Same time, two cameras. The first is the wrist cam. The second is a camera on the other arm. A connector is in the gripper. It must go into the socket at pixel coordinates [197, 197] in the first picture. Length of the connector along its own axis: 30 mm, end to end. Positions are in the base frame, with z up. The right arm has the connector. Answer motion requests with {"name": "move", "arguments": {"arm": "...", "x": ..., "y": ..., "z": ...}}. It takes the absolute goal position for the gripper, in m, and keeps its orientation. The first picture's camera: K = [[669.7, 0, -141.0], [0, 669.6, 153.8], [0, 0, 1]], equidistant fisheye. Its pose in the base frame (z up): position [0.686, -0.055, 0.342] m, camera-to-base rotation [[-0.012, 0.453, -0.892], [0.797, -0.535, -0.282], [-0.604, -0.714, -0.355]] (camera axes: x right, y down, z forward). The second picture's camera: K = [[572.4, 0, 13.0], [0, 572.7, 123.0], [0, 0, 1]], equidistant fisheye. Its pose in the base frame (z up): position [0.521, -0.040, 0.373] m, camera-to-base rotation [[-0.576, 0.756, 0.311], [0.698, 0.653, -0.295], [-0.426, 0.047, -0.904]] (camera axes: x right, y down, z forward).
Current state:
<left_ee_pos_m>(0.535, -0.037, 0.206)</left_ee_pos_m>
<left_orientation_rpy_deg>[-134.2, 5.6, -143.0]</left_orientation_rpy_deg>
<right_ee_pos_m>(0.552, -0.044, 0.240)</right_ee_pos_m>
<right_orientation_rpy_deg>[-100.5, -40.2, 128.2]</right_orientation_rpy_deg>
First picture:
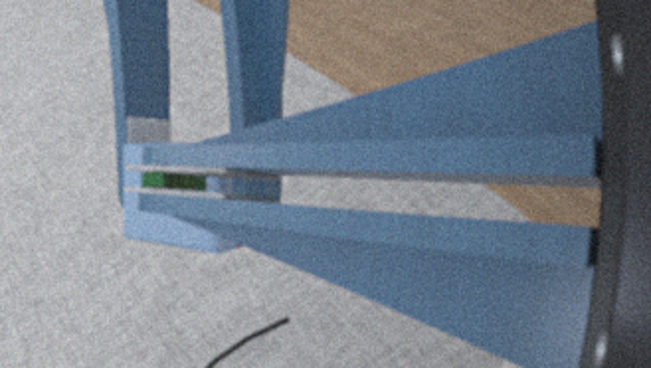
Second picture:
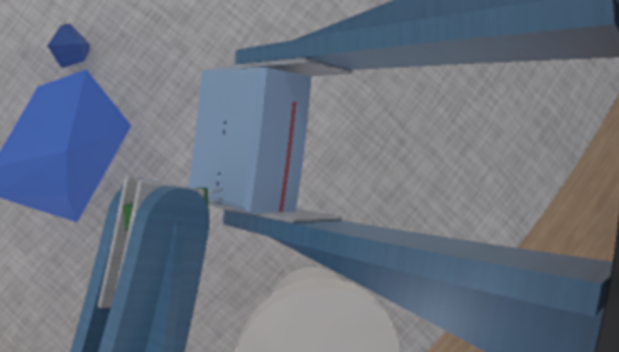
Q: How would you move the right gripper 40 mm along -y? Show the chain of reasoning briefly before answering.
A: Now at (0.552, -0.044, 0.240)
Move by (0.000, -0.040, 0.000)
x: 0.552 + 0.000 = 0.552
y: -0.044 - 0.040 = -0.084
z: 0.240 + 0.000 = 0.240
So: {"name": "move", "arguments": {"arm": "right", "x": 0.552, "y": -0.084, "z": 0.240}}
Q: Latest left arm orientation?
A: [-134.2, 5.6, -143.0]
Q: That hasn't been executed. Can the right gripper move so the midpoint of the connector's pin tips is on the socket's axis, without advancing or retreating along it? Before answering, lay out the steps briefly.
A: Now at (0.552, -0.044, 0.240)
Move by (-0.002, -0.004, -0.003)
x: 0.552 - 0.002 = 0.550
y: -0.044 - 0.004 = -0.048
z: 0.240 - 0.003 = 0.237
So: {"name": "move", "arguments": {"arm": "right", "x": 0.550, "y": -0.048, "z": 0.237}}
